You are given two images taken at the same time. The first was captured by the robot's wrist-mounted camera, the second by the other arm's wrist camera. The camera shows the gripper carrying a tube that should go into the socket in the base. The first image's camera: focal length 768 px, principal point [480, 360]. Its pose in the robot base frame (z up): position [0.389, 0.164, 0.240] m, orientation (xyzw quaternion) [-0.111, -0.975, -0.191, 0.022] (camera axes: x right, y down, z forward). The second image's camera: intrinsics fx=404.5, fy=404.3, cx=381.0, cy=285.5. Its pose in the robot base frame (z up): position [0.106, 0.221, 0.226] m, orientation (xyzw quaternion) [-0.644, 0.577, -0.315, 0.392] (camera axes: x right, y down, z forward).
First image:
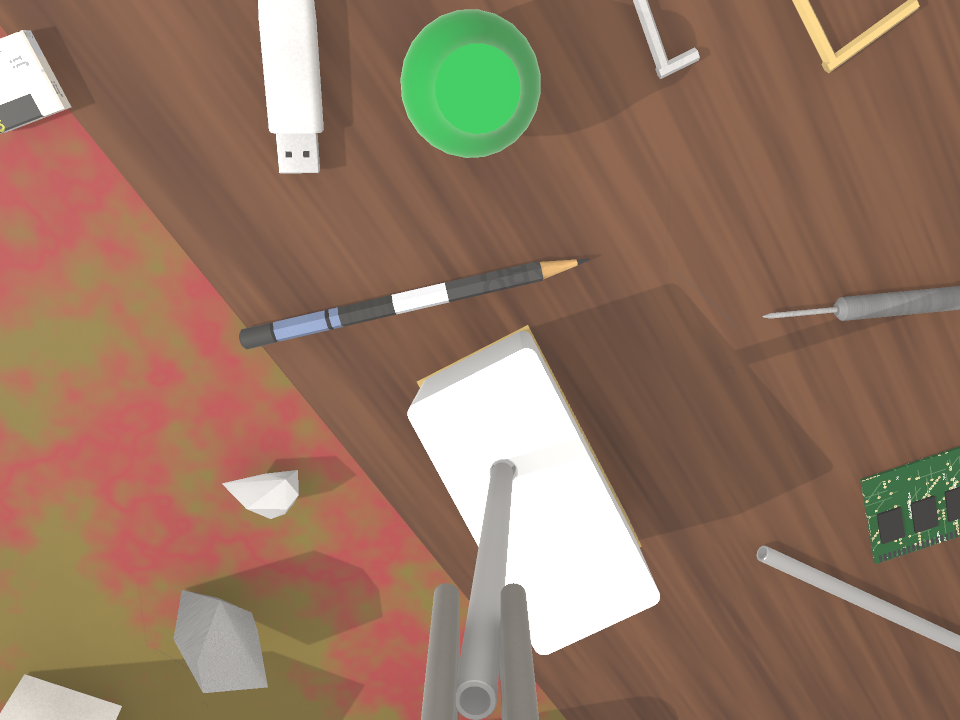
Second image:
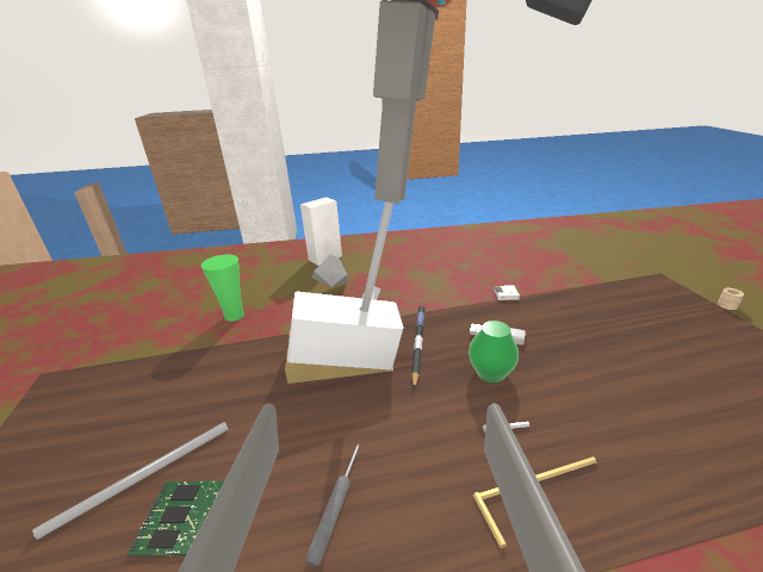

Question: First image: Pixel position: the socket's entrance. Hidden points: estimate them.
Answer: [503, 472]
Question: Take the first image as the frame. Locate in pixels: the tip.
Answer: [502, 472]
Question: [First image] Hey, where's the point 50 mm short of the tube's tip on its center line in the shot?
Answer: [494, 536]
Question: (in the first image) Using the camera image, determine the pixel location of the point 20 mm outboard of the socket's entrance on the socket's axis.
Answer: [503, 494]
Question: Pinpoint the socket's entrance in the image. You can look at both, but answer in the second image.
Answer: [364, 309]
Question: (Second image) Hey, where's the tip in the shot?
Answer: [365, 306]
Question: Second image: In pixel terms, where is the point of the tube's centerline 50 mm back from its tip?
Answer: [377, 253]
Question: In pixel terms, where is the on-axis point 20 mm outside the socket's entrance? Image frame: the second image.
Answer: [368, 288]
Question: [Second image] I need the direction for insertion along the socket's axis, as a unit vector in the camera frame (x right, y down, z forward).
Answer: [-0.20, 0.87, 0.46]
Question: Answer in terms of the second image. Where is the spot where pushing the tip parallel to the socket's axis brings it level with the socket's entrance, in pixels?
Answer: [364, 309]
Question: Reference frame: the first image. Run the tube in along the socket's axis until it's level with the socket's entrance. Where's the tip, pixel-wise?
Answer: [502, 470]
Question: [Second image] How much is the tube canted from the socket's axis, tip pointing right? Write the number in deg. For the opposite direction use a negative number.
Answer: -1
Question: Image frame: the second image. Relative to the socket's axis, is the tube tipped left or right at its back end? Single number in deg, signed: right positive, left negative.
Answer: 1
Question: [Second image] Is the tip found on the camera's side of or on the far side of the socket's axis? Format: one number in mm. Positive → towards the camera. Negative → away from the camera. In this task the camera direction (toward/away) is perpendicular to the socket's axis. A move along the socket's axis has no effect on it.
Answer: 0
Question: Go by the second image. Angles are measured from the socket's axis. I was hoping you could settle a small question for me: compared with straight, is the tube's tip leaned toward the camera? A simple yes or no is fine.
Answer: Yes
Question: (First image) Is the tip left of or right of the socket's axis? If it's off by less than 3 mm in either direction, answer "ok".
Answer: ok
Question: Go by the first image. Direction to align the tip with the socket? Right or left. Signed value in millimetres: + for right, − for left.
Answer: 1
